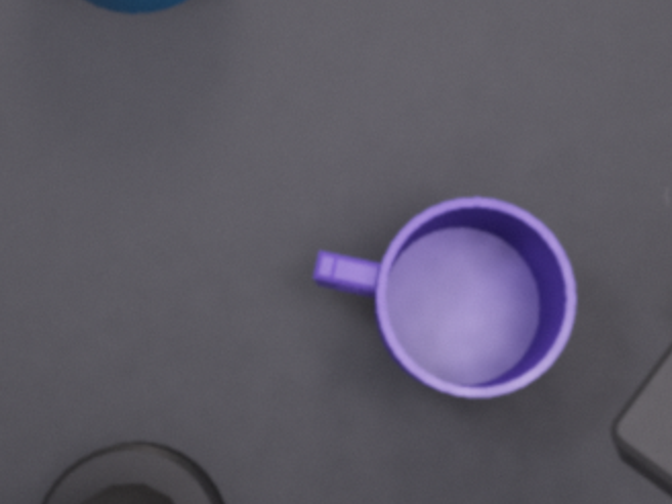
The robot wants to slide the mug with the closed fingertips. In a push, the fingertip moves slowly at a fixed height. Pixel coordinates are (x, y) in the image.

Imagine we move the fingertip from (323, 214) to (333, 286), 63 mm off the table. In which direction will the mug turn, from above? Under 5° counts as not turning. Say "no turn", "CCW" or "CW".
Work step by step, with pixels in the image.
In the image, it goes mostly down.
The center of mass is at (453, 299). Projected to the push's height, it's at (459, 295).
The push's line passes left of the center of mass.
Pushing down, left of the center of mass, turns it counterclockwise.
Answer: CCW
